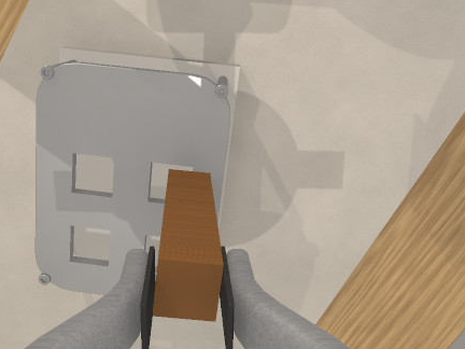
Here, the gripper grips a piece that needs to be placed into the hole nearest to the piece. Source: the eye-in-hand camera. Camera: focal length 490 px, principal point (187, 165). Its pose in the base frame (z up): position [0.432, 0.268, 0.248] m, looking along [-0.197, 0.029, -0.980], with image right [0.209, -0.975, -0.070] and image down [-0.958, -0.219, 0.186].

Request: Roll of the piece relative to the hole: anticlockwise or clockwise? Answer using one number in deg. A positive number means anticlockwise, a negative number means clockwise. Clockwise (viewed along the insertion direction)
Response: 0
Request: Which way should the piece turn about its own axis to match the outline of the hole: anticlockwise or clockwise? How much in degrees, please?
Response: 0°
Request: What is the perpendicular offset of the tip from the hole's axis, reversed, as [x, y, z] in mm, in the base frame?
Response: [0.6, 8.5, 0.2]
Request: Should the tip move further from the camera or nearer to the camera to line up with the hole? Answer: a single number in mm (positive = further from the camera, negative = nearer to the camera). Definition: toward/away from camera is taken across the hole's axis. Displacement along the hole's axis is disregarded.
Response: 0.0
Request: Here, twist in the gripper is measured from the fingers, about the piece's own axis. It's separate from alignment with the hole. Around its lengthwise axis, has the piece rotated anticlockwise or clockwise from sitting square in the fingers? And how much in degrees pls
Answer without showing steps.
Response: 6° clockwise
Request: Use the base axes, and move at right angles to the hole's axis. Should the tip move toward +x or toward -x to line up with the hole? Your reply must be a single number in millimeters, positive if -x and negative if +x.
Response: -0.6
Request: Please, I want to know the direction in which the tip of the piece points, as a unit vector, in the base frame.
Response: [0.09, 0.09, -0.99]
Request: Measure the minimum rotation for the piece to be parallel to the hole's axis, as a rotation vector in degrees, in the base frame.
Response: [-5, 0, 0]
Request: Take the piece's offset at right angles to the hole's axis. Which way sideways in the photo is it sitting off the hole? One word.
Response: right
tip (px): (187, 190)
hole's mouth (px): (170, 184)
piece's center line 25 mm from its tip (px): (187, 211)
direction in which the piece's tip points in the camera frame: [0.00, -0.29, 0.96]
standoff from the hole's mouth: 0.9 mm
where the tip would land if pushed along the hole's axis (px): (187, 189)
